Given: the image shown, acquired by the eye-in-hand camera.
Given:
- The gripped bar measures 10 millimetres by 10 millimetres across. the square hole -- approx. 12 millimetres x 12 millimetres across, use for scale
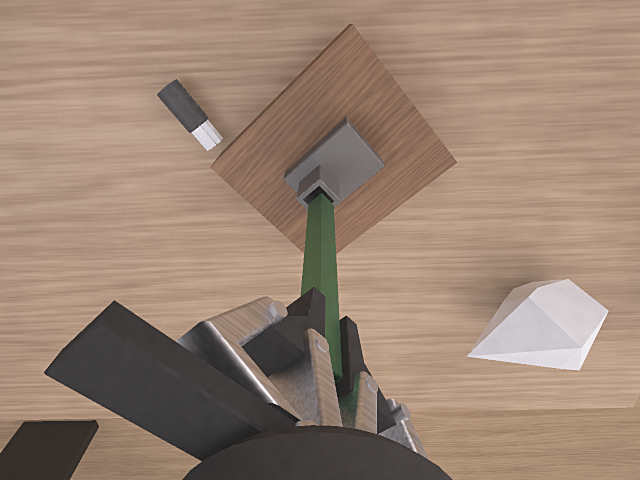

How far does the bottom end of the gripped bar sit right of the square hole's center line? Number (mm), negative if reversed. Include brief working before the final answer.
Tip at [321, 205], square hole at [318, 200]
Gap along the axis ≈ 3.9 mm
Pushed straight in, it lands at [321, 202]
Its miss has a component of 2.7 px right
Scale that way ≈ 1.87 px/mm
Offset = 2.7 / 1.87 = 1.4 mm
Answer: 1.4
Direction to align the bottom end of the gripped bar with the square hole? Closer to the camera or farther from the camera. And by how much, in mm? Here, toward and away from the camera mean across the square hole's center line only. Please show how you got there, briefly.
Tip at [321, 205], square hole at [318, 200]
Gap along the axis ≈ 3.9 mm
Pushed straight in, it lands at [321, 202]
Its miss has a component of 2.0 px farther from the camera
Scale that way ≈ 1.72 px/mm
Offset = 2.0 / 1.72 = 1.2 mm
Answer: 1.2 mm closer
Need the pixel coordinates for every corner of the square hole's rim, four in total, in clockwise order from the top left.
[302, 199], [319, 185], [334, 201], [317, 214]
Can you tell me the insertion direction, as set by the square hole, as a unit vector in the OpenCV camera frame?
[0.00, -0.50, 0.87]
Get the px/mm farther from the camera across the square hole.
1.7
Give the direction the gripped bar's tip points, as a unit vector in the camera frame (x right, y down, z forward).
[0.00, -0.50, 0.87]
